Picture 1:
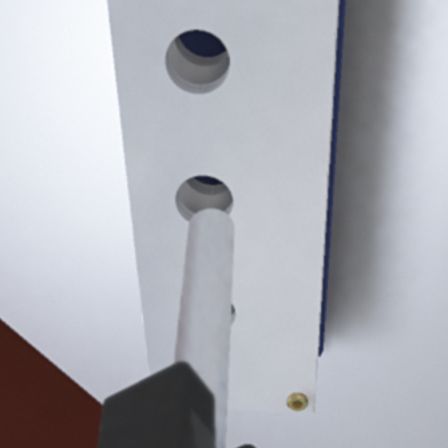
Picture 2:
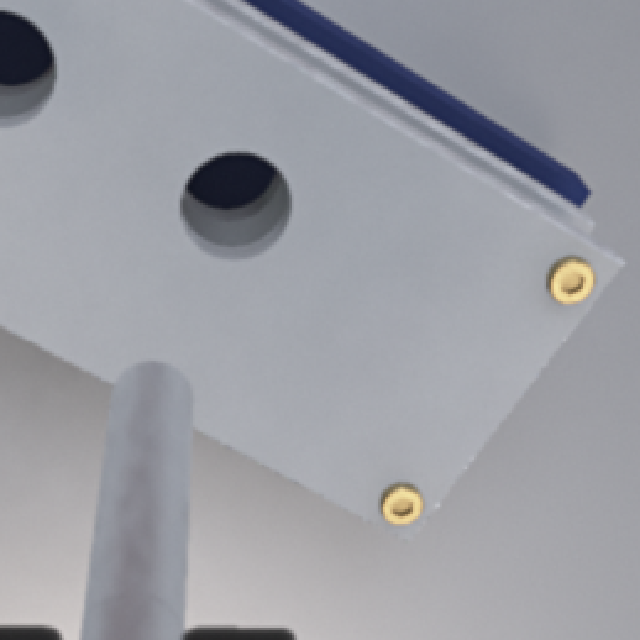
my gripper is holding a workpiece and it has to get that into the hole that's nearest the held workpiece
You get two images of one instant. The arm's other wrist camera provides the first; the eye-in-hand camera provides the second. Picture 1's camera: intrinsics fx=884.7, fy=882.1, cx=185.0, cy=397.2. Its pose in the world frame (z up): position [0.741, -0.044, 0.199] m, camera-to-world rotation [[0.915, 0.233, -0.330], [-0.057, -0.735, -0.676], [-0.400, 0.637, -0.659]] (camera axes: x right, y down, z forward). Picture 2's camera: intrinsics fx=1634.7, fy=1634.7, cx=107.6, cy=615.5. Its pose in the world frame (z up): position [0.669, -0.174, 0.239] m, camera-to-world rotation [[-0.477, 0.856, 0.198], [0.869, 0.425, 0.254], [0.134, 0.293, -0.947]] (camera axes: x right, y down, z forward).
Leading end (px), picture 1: x=211, y=228
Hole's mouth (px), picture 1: x=197, y=62
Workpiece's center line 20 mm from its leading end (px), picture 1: x=206, y=292
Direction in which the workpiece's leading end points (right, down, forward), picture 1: [0.06, -0.70, 0.71]
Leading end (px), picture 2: x=152, y=398
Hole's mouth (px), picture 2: x=235, y=206
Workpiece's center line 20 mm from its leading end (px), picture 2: x=144, y=489
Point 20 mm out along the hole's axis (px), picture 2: x=244, y=257
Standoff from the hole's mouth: 57 mm
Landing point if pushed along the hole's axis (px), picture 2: x=147, y=225
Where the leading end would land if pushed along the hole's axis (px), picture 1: x=234, y=100
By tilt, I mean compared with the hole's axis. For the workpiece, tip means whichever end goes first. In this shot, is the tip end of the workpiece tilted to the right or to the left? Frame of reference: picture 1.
It's tilted to the left.
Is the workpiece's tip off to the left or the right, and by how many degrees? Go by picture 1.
The left, 3°
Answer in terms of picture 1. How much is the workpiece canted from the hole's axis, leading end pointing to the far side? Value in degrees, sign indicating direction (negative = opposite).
-1
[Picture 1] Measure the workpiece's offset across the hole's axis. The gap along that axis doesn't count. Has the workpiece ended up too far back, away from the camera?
Yes
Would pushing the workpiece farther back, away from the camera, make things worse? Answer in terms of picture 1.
Yes
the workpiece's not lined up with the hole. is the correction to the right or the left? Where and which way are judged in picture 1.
to the left
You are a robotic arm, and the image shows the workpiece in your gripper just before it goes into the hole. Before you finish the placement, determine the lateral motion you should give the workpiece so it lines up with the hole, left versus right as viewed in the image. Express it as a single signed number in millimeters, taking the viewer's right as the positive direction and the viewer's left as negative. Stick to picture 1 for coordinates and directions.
-10 mm
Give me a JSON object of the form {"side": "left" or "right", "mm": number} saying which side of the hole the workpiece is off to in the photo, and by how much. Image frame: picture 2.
{"side": "left", "mm": 12}
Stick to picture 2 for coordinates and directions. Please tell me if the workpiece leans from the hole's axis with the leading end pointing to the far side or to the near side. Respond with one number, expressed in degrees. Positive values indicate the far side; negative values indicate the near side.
-1
